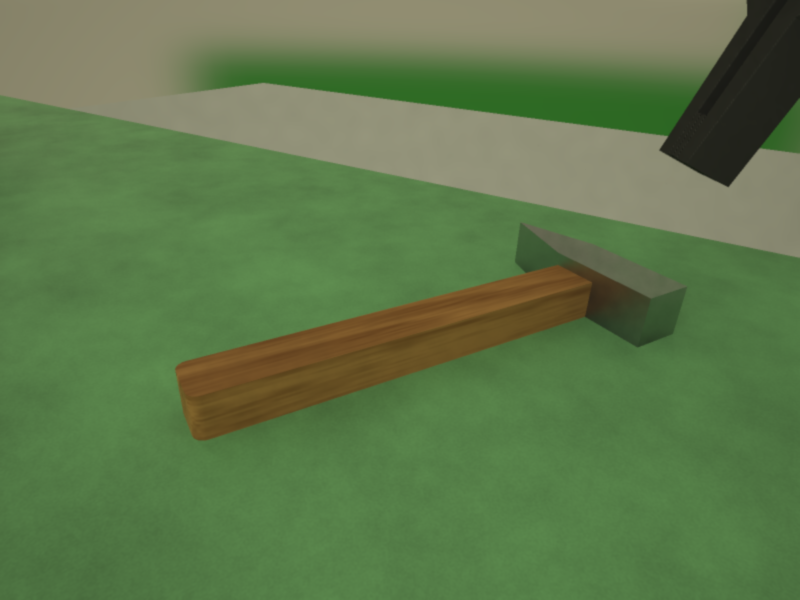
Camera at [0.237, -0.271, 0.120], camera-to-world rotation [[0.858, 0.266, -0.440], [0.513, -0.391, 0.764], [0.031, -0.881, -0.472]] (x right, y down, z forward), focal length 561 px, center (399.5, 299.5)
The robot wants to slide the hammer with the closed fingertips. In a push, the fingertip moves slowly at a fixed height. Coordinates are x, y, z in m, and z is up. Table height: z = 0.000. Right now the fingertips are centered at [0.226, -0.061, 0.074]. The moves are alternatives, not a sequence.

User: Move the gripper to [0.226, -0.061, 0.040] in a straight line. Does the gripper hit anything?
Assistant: No

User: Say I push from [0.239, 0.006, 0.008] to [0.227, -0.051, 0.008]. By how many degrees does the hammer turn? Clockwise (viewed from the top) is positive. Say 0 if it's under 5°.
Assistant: 30

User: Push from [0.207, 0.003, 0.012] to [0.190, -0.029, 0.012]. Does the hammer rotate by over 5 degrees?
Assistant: Yes
